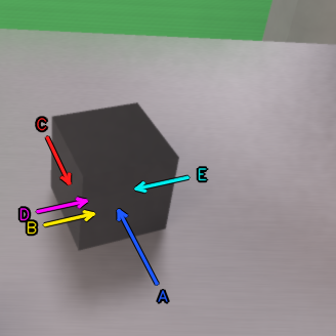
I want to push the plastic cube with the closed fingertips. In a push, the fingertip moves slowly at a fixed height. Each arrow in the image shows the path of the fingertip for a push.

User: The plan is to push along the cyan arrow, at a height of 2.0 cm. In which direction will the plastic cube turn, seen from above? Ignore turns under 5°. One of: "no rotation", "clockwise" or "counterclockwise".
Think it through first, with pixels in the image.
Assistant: The push goes from (187, 177) to (136, 188).
In the image, it goes mostly left.
The center of mass is at (109, 173). Projected to the push's height, it's at (108, 183).
The push's line passes below the center of mass.
Pushing left, below the center of mass, turns it clockwise.
Answer: clockwise
